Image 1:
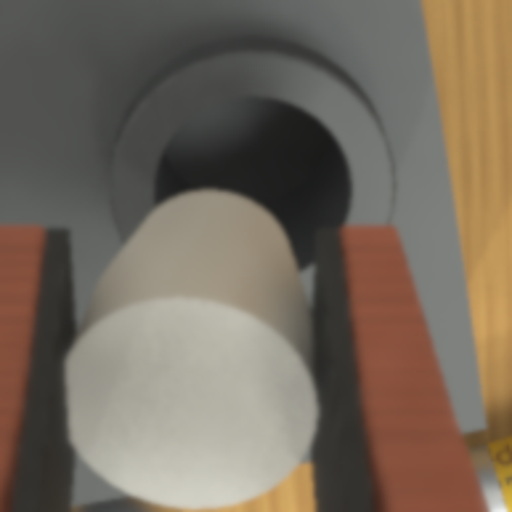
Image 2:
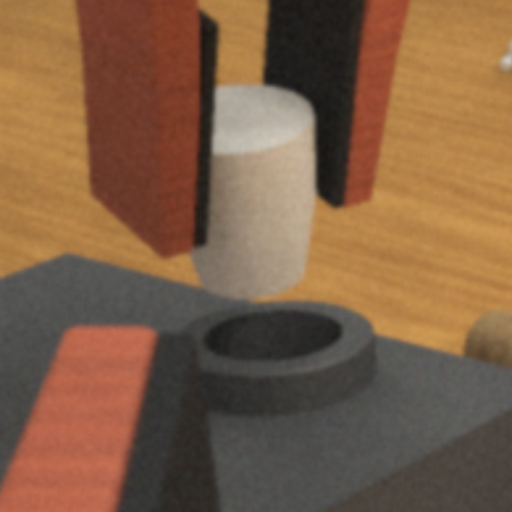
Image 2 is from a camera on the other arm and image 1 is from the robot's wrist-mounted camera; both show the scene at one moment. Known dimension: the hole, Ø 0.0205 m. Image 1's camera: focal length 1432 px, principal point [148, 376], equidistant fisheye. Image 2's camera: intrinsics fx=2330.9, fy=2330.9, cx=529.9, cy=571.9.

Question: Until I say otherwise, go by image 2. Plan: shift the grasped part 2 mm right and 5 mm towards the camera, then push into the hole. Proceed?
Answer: No. That move goes the wrong way. Swing the grasped part's tail end 9° away from the camera, pivoting on its leading end. Move the grasped part 2 mm right and 5 mm away from the camera. Then slide it straight in.
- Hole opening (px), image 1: [253, 192]
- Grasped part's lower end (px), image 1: [212, 261]
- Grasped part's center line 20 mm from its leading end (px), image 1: [191, 382]
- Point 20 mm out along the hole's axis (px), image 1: [262, 269]
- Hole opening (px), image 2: [273, 335]
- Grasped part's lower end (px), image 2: [251, 272]
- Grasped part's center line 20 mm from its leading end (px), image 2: [237, 144]
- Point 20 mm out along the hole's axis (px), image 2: [261, 203]
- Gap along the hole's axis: 11 mm
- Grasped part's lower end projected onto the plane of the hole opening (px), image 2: [259, 347]
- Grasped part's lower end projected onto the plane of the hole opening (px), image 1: [211, 217]
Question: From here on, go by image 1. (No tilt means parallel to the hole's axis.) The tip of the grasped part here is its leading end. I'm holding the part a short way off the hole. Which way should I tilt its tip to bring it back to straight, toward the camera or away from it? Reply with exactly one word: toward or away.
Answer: away
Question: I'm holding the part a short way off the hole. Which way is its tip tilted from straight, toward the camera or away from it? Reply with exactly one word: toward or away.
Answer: toward
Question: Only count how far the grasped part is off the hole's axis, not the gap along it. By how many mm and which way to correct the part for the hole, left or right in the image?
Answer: 5 mm right
